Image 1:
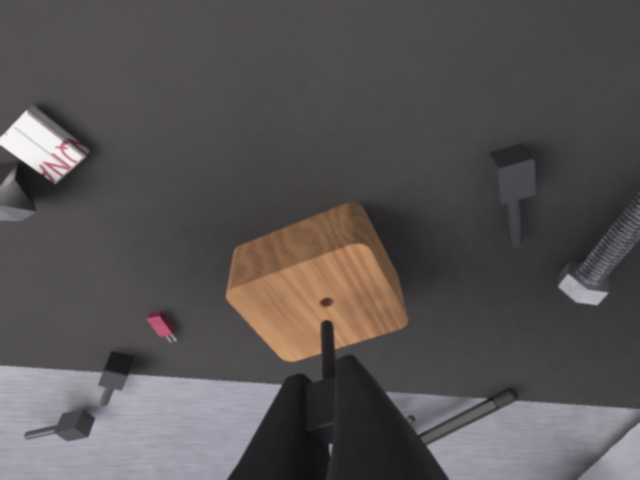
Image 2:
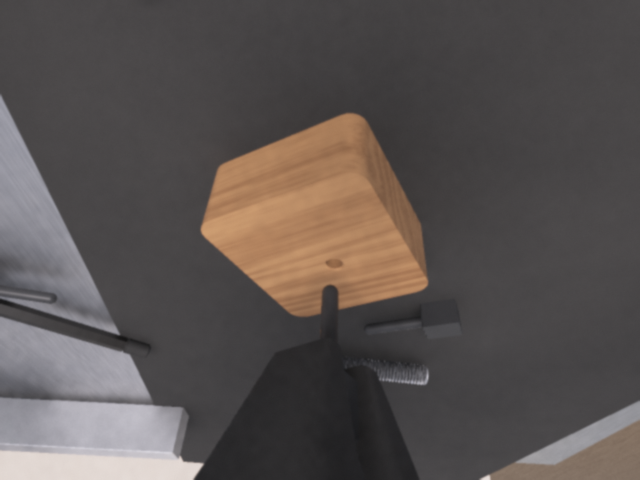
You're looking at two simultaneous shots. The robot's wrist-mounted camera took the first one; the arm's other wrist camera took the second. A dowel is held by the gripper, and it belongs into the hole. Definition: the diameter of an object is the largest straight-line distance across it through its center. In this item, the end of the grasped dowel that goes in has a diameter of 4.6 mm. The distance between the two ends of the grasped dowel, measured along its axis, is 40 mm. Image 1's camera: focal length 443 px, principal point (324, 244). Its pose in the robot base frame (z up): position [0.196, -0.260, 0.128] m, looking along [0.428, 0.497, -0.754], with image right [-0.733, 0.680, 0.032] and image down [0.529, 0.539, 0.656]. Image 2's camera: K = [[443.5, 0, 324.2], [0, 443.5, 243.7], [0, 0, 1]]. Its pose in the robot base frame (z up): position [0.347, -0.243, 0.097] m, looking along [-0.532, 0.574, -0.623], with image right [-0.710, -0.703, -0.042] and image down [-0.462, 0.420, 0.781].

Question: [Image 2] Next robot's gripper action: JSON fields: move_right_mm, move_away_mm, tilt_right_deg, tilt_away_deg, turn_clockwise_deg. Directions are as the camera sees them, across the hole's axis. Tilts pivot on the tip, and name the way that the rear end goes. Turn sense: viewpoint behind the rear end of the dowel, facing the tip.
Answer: {"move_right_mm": 0.9, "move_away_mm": 0.5, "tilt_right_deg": -1, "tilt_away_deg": 0, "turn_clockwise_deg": 0}
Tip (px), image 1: (326, 321)
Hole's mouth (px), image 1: (327, 303)
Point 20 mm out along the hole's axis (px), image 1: (329, 350)
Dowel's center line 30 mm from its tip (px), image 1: (330, 401)
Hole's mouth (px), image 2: (334, 264)
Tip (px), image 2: (330, 286)
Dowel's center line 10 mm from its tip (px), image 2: (329, 318)
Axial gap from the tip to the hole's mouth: 7.6 mm
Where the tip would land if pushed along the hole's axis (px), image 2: (331, 263)
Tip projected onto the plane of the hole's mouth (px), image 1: (325, 304)
